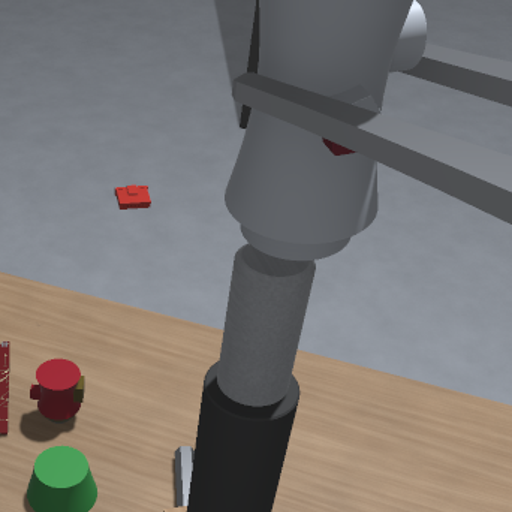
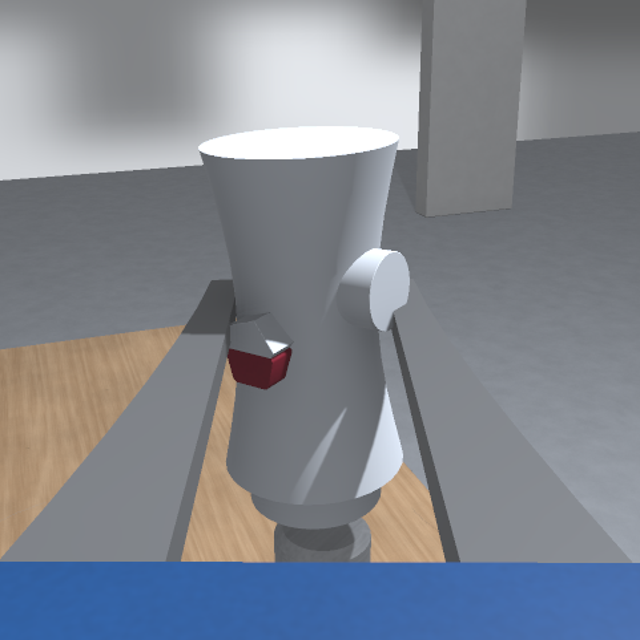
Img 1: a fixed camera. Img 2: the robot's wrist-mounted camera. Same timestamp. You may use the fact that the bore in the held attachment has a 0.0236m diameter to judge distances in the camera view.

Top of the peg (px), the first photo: [275, 256]
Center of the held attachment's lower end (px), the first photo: [294, 228]
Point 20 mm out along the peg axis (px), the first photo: [287, 195]
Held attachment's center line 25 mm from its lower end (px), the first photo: [309, 145]
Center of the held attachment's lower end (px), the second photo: [315, 491]
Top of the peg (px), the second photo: [322, 525]
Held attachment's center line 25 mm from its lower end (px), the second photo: [310, 389]
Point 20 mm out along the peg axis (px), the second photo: [322, 450]
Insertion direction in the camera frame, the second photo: [0.02, 0.95, 0.32]
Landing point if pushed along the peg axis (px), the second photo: [316, 538]
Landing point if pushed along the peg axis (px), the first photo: [287, 265]
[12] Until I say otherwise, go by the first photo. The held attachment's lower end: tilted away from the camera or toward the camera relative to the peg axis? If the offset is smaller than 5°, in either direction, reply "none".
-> none
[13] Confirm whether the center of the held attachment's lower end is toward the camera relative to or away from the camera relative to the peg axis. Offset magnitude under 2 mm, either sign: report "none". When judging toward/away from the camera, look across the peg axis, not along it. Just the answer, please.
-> Toward
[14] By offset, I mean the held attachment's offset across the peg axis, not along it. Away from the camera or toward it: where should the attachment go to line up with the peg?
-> Away from it
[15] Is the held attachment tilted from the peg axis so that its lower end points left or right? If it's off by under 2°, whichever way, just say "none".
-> none
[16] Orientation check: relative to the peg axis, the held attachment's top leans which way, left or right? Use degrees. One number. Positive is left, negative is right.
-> 1
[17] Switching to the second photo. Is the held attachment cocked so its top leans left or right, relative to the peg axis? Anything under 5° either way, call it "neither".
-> neither
